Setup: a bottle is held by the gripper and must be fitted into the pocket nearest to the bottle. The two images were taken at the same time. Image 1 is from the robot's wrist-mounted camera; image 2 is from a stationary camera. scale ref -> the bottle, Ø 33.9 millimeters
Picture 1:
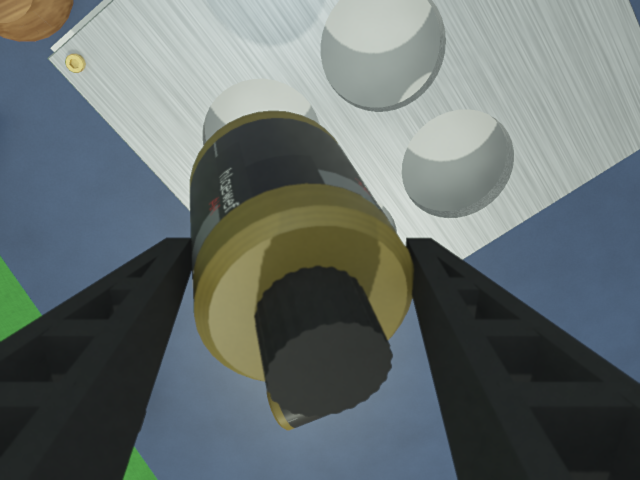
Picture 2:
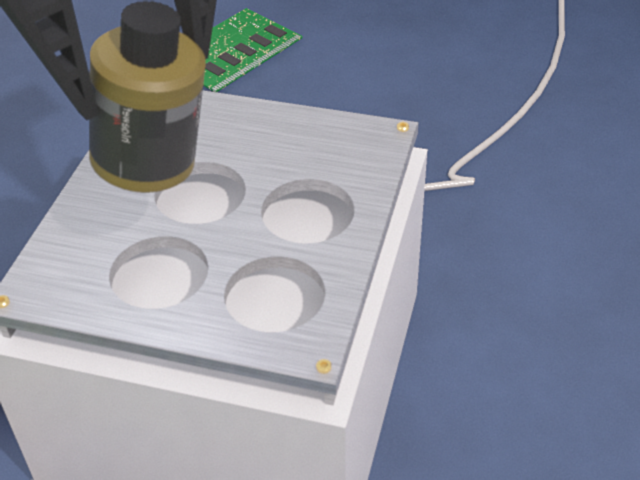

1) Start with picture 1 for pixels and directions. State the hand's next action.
Tilt the bottle's back end 9° left and 6° up in the image, pivoting on its leading end. Move the bottle 3.3 mm left and 3.3 mm down in the image. Then guide it straight in.
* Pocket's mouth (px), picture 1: [262, 139]
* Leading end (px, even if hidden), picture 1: [270, 184]
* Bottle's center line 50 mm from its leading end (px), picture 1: [322, 345]
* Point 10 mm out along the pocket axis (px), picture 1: [261, 149]
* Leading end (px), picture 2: [142, 161]
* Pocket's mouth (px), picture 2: [158, 271]
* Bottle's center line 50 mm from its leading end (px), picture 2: [150, 31]
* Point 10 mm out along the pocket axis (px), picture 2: [154, 251]
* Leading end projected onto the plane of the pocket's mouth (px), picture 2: [161, 261]
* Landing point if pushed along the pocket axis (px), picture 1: [273, 128]
